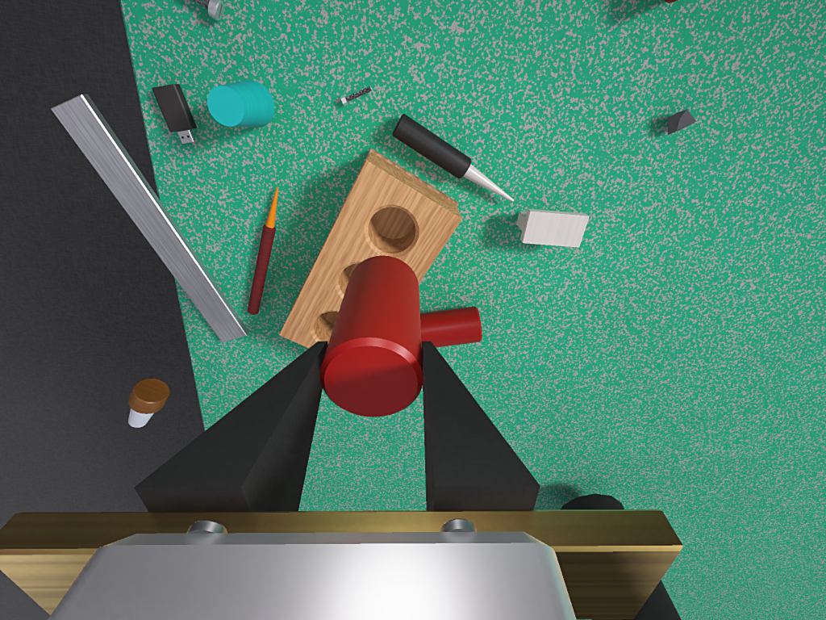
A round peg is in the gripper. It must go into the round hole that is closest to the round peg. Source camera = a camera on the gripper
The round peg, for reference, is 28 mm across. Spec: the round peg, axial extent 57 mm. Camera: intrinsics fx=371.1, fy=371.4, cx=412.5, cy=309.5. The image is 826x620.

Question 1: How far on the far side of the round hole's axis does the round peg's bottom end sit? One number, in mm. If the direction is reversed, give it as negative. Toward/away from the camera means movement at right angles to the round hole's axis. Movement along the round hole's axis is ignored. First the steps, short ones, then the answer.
Leading end at [384, 286], round hole at [391, 232]
Gap along the axis ≈ 83.8 mm
Pushed straight in, it lands at [392, 223]
Its miss has a component of 9.0 px toward the camera
Scale that way ≈ 1.62 px/mm
Offset = 9.0 / 1.62 = 5.6 mm
Answer: -5.6
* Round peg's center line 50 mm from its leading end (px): [373, 366]
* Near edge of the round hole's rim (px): [394, 208]
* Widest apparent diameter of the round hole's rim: 48 px
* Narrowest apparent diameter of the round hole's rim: 46 px
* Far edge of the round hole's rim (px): [388, 254]
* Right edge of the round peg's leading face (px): [414, 290]
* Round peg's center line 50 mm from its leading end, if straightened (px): [373, 366]
